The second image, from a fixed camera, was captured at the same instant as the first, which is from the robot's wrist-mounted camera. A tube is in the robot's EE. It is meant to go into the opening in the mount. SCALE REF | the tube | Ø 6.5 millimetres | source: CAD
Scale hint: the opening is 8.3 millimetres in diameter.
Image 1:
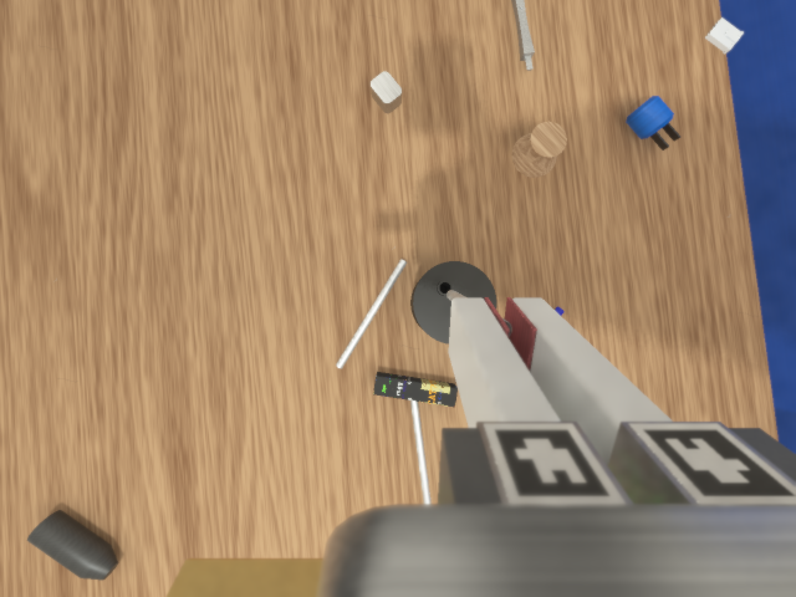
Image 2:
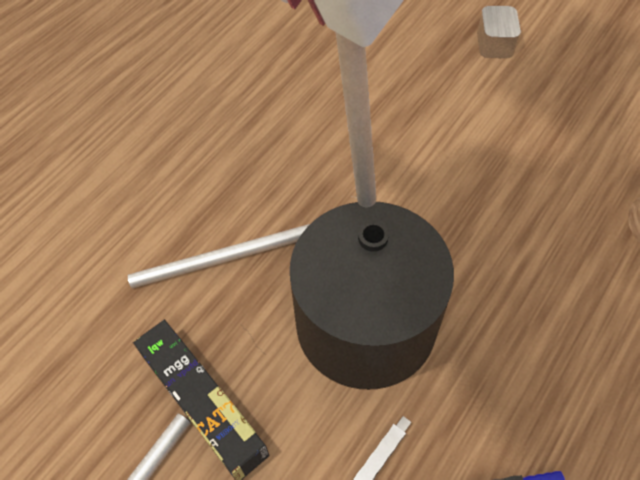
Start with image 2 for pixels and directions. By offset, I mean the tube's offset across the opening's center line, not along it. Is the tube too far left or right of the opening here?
left
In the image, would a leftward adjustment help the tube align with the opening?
No
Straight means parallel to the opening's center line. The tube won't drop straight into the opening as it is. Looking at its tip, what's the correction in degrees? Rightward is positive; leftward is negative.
-5°
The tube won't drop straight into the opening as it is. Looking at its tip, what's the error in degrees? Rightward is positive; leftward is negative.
+5°
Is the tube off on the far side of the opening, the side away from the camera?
No
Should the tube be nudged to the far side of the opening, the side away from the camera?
Yes
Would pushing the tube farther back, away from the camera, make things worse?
No
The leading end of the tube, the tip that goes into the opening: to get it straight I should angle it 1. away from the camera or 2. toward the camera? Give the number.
2
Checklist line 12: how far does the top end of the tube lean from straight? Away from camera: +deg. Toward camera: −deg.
-6°
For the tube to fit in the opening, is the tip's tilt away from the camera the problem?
Yes
